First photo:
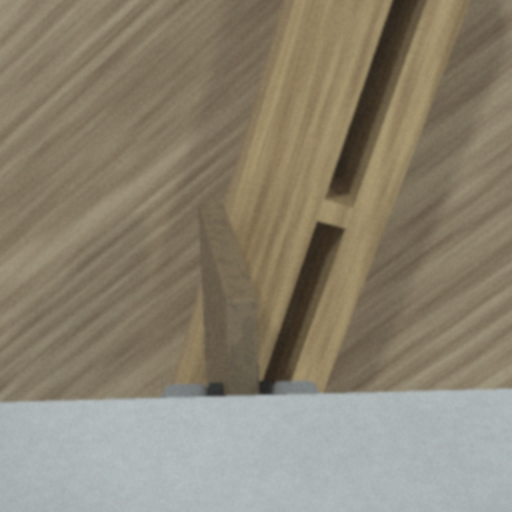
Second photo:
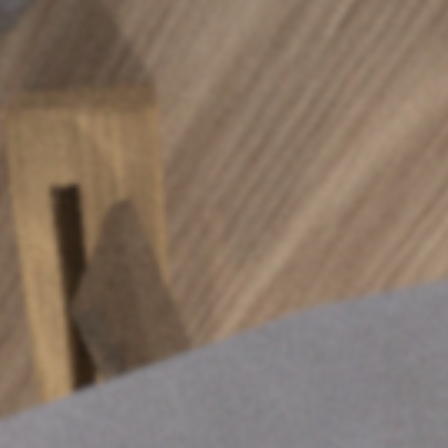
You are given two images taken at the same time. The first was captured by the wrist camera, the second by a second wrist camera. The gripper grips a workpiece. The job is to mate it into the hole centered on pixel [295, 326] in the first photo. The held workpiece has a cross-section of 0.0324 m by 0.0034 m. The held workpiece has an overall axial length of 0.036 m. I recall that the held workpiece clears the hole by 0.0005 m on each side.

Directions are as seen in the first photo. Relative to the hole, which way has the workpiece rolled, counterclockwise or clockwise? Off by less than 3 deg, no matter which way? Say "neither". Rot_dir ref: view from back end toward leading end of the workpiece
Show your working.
Across its leading end, its midline runs from (202, 310) to (226, 309)
Matched to the hole, that would run from (203, 307) to (225, 312)
So it's rolled about 18° counterclockwise
Answer: Counterclockwise
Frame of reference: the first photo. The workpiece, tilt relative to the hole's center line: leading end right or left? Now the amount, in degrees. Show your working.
Leading end at (214, 309)
20 mm back along its center line: (229, 369)
If it were straight, that would be at (211, 372)
The difference has a component of 18.0 px right
At about 7.74 px/mm, that's 18.0 / 7.74 = 2.3 mm
Its back end leans asin(2.3 / 20) = 7° that way, so its leading end points left
Answer: Left, 7 deg
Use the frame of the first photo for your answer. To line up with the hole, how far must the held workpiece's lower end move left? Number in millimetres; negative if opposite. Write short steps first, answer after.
Leading end at (214, 309), hole at (295, 326)
Gap along the axis ≈ 3.4 mm
Pushed straight in, it lands at (214, 300)
Its miss has a component of 79.8 px left
Scale that way ≈ 6.66 px/mm
Offset = 79.8 / 6.66 = 12.0 mm
Answer: -12.0
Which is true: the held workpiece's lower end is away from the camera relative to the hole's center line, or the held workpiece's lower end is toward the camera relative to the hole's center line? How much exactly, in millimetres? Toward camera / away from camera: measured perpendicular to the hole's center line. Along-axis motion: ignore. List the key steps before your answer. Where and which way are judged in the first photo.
The first photo: leading end at (214, 309), hole at (295, 326)
The second photo: leading end at (161, 300), hole at (75, 294)
Let g be the gap along the axis, d the offset away from the first photo's camera, and s the offset to the right in the first photo
s ≈ -12.0 mm
In the first photo it looks -4.0 mm out along the axis: 0.42 g + 0.9 d + 0.08 s = -4.0
In the second photo it looks -0.9 mm out along the axis: 0.35 g - 0.79 d + 0.5 s = -0.9
Solving: g = 3.4 mm, d = -5.0 mm
Answer: Toward, 5.0 mm
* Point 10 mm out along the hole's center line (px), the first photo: (299, 355)
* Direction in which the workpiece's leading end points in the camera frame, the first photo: [-0.11, -0.46, 0.88]
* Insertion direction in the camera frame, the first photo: [0.01, -0.48, 0.88]
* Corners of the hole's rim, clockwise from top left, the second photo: (49, 186), (79, 183), (99, 392), (72, 394)
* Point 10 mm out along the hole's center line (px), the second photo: (72, 318)
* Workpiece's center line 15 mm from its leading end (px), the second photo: (153, 346)
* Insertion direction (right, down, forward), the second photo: [0.00, -0.44, 0.90]
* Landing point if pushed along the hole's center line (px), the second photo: (160, 292)
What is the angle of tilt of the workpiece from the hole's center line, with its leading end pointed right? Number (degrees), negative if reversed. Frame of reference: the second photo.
6
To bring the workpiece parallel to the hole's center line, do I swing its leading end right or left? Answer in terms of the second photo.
Left
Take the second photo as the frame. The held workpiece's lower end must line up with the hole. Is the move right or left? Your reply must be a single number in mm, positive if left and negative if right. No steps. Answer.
12.9
